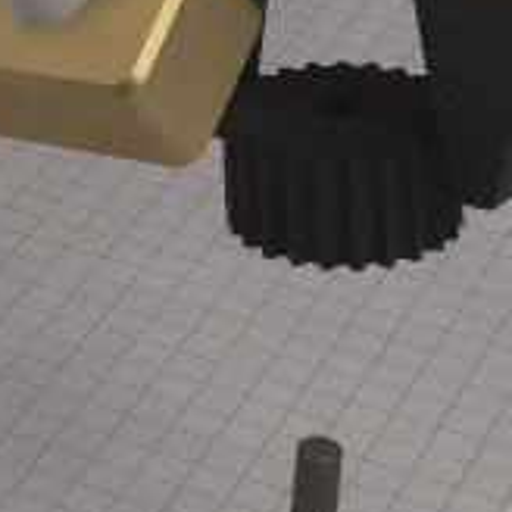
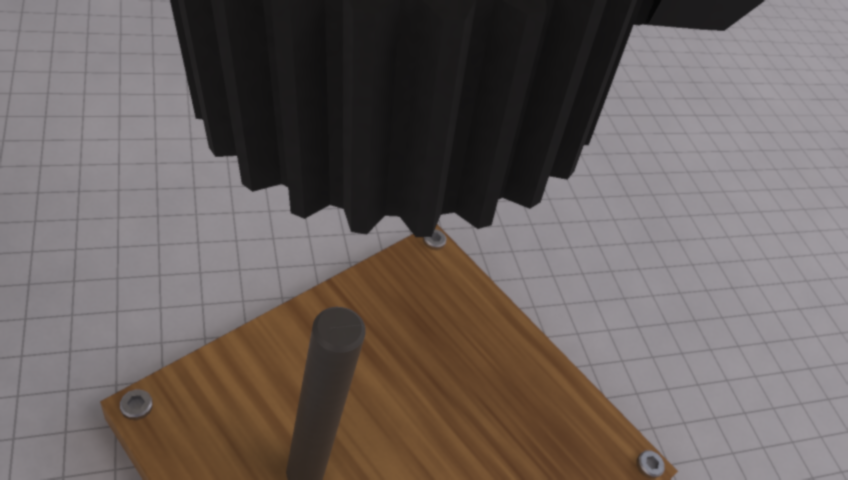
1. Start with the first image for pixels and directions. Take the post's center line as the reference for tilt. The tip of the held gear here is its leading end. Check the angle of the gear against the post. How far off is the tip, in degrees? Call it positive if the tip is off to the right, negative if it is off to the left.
+7°

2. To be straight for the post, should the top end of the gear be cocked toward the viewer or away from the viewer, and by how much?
Toward the viewer, 3°

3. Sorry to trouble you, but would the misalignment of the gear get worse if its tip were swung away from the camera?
No
